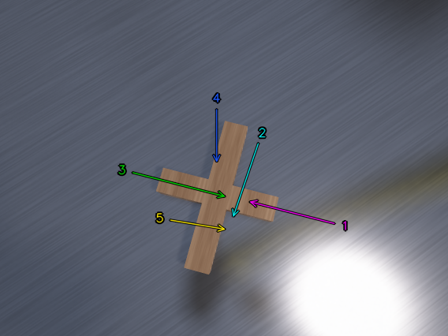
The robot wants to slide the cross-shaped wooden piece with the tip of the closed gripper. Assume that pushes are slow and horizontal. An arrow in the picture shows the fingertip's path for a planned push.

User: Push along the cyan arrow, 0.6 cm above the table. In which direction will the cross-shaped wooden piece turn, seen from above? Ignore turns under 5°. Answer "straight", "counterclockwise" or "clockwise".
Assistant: clockwise

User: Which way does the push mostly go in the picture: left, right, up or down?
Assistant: down

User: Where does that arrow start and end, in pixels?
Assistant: From (258, 143) to (233, 215)
